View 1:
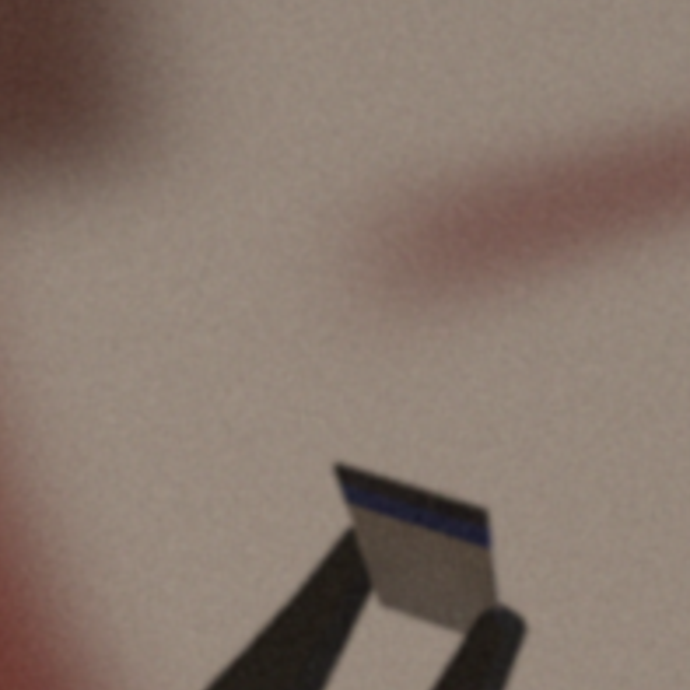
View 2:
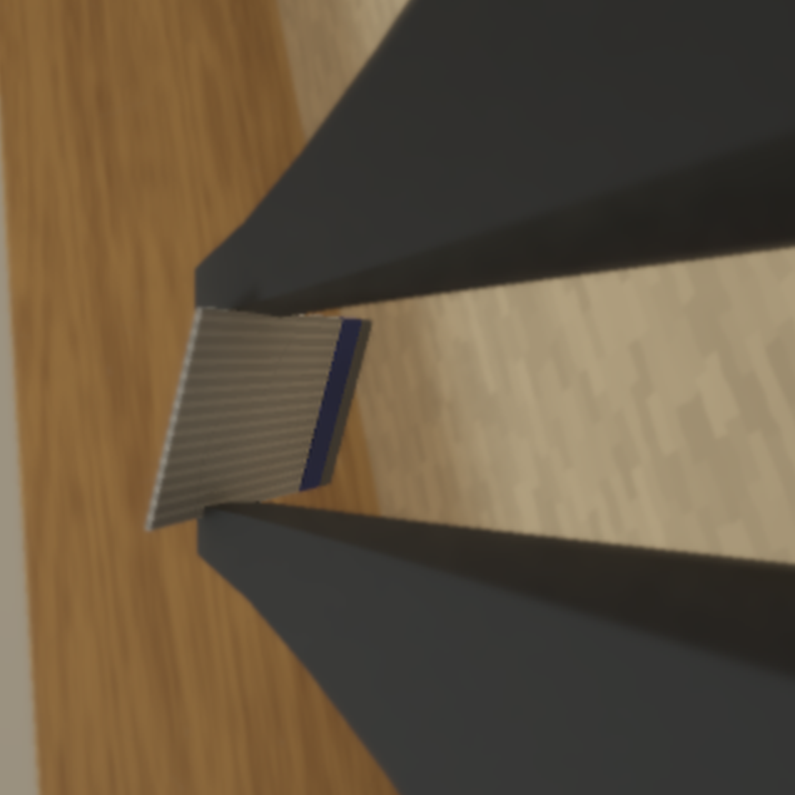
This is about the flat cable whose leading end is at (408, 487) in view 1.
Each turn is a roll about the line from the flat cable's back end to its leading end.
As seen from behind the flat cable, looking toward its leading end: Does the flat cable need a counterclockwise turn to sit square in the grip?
yes

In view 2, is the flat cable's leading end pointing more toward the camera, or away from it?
away

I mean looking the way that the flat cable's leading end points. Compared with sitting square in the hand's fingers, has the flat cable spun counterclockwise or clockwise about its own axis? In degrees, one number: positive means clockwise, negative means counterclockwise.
16

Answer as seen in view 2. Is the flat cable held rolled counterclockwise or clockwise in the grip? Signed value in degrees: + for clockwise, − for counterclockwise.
16
